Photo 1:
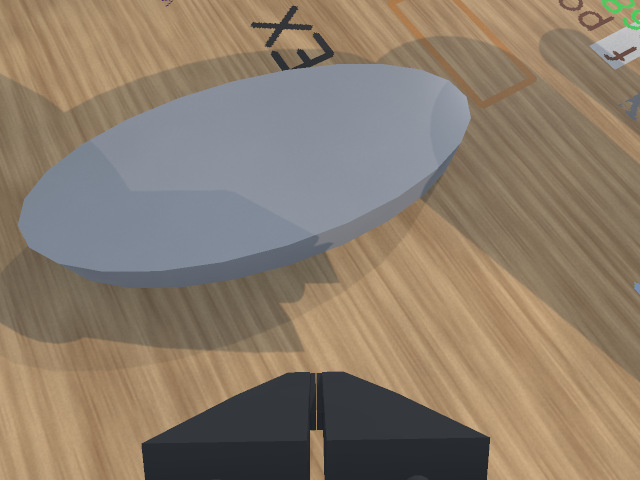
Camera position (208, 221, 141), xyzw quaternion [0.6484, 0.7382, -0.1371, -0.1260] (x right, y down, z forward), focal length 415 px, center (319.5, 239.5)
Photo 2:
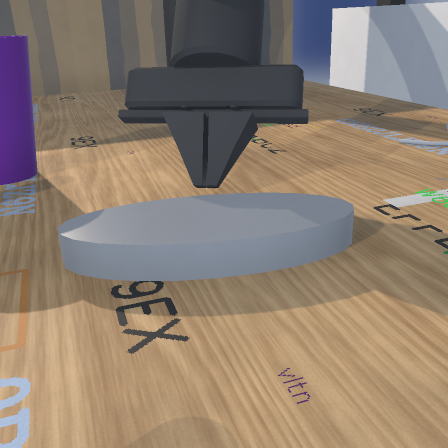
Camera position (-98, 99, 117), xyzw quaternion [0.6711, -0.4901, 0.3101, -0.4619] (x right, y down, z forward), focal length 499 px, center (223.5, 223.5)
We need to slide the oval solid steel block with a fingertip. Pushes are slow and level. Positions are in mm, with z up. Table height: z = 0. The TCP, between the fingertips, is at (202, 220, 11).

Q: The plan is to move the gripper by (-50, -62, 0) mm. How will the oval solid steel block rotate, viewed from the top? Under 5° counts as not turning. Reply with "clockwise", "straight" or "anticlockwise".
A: clockwise
